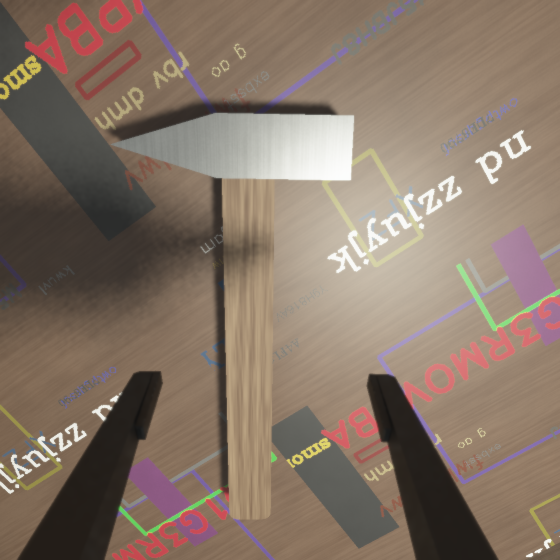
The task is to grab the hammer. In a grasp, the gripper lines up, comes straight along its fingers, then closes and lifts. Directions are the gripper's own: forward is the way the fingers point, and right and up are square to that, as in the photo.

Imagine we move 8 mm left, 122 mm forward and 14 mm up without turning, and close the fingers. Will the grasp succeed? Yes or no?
Yes
